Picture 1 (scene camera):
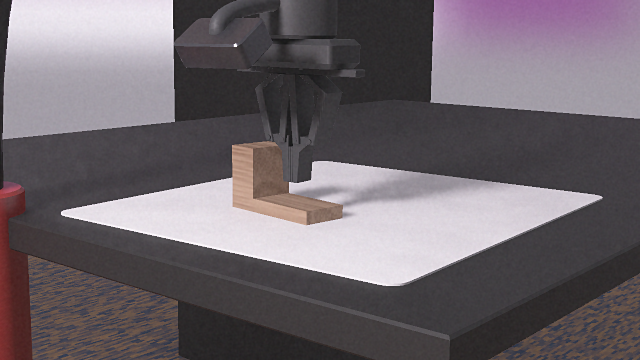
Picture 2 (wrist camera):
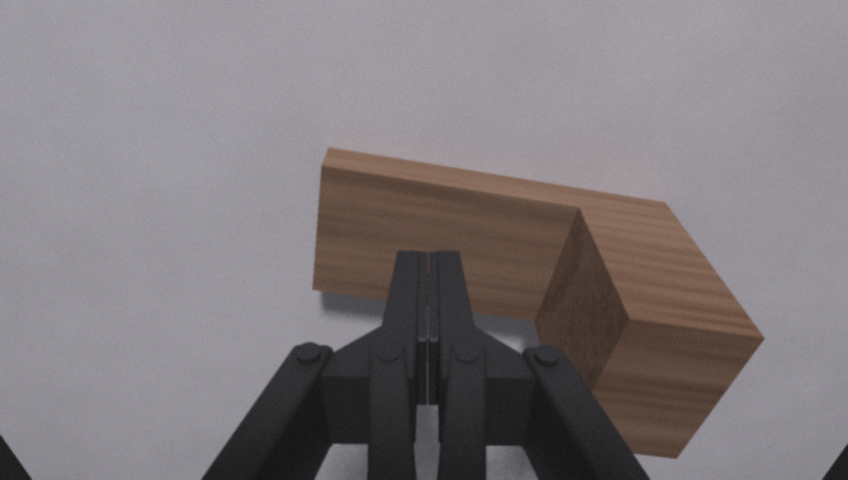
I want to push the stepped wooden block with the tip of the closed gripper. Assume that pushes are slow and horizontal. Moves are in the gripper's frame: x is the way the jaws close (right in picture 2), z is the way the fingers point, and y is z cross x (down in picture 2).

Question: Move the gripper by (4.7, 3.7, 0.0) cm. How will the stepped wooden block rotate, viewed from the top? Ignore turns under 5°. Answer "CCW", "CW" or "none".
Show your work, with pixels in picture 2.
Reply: The push goes from (428, 282) to (586, 382).
In picture 2, it goes mostly right.
The center of mass is at (555, 286). Projected to the push's height, it's at (562, 311).
The push's line passes below the center of mass.
Pushing right, below the center of mass, turns it counterclockwise.
Answer: CCW

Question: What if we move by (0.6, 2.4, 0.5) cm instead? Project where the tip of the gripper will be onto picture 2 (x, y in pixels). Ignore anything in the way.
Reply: (447, 338)

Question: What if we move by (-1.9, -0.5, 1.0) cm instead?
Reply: (359, 243)

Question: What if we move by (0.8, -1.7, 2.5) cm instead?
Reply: (456, 181)

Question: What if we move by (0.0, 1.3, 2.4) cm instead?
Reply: (428, 268)

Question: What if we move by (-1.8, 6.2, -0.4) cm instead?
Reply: (371, 444)

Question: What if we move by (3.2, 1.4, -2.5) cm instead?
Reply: (563, 396)

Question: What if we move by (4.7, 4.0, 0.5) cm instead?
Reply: (580, 374)
